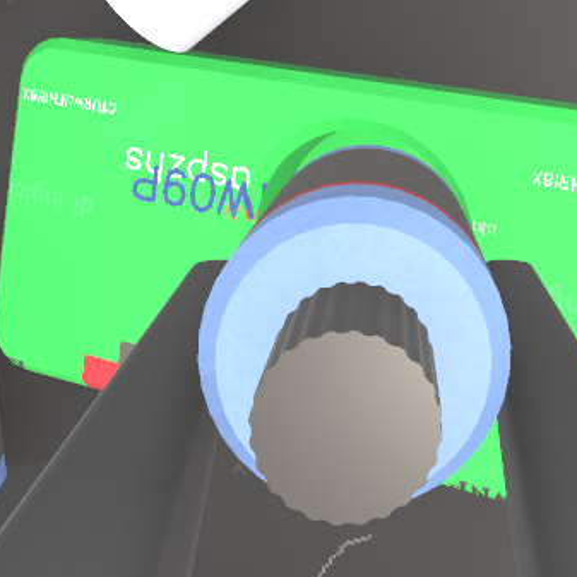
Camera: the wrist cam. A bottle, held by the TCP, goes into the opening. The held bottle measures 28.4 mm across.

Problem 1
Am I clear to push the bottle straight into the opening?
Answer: No. Tilt the bottle's tail end 15 deg left, pivoting on its leading end. Shift the bottle 5.1 mm left and 2.2 mm down in the image. Then slide it straight in.
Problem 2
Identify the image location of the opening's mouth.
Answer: (352, 242)
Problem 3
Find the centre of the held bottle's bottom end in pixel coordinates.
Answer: (367, 243)
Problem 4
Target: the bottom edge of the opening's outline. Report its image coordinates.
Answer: (352, 353)
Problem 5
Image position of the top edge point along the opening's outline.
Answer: (352, 131)
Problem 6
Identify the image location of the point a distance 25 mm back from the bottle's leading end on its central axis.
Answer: (360, 301)
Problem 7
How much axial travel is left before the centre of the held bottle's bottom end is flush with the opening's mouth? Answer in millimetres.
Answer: 8.9 mm
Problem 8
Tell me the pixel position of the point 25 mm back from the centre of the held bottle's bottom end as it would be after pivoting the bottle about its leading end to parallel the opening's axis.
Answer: (300, 297)
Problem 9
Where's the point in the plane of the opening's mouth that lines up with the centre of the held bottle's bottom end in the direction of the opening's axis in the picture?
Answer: (384, 229)
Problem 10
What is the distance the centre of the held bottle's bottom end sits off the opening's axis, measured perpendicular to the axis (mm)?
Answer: 5.6
